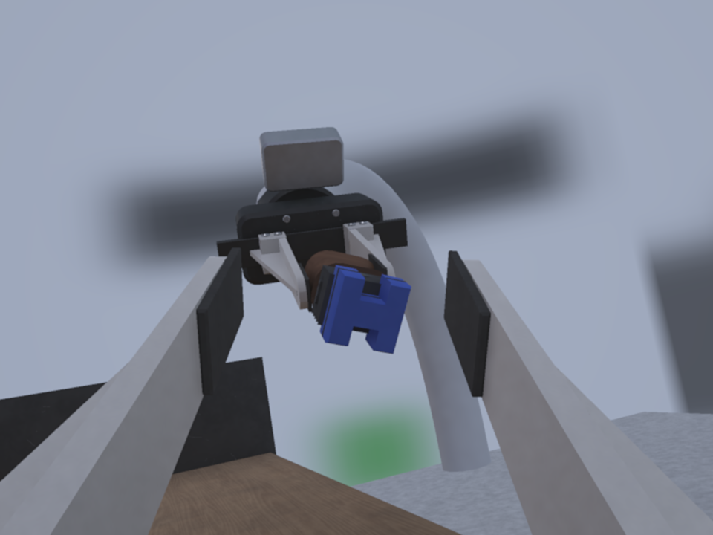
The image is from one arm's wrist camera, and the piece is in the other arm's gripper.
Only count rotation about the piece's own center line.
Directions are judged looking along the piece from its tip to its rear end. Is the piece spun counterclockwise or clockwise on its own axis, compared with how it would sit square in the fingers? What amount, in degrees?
Clockwise, 20°
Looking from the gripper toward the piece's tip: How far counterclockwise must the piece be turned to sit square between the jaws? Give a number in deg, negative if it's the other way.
-20
